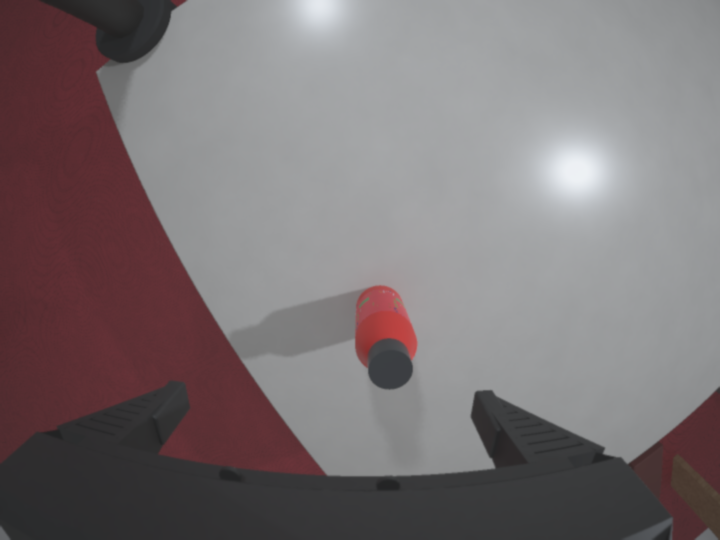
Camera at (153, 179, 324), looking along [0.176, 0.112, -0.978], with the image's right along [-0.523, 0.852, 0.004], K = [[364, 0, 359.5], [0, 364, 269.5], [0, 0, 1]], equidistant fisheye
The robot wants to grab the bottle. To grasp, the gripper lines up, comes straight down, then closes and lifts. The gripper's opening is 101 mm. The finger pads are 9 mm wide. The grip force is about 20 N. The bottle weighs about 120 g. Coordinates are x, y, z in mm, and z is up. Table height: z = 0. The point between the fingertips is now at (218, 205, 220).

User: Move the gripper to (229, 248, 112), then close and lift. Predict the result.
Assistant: It's held firmly, and lifts cleanly.

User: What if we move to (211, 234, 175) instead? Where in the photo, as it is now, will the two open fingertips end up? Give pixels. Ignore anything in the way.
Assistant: (285, 366) and (498, 365)

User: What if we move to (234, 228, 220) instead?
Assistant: (226, 452) and (488, 455)
